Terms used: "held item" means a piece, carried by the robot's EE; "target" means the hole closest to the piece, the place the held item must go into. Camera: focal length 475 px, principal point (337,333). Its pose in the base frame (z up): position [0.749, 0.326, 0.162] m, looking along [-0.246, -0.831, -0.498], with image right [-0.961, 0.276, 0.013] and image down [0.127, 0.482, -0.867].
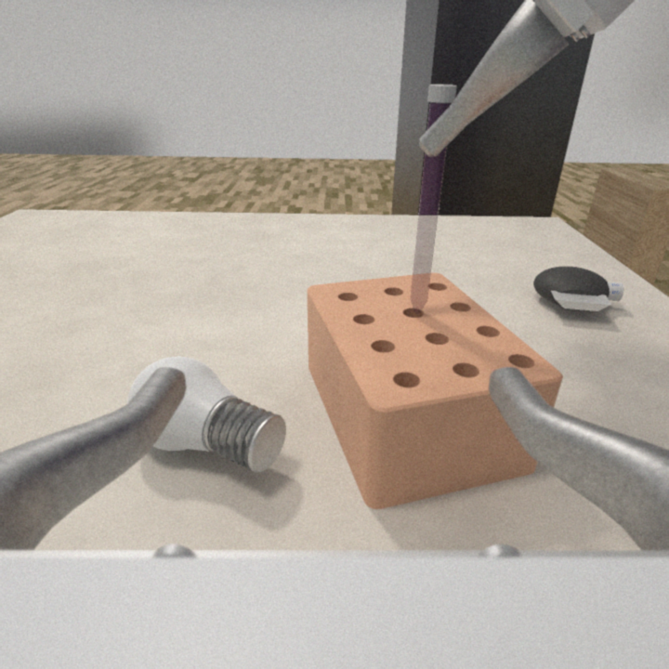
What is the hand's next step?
Shift the piece 1.9 mm to the left. Then slide it straight in.

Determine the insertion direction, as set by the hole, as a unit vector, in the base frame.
[0.00, 0.00, -1.00]

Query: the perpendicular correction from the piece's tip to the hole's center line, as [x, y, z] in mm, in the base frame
[1.6, -1.0, 0.0]
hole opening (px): (413,312)
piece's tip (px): (417,313)
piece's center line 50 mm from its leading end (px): (428,214)
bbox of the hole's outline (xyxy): [402, 308, 424, 317]
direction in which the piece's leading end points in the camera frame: [-0.02, 0.86, 0.50]
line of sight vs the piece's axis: 63°
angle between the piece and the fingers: 40°
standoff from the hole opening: 0.2 mm
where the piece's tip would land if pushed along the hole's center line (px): (417,313)
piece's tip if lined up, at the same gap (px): (413,312)
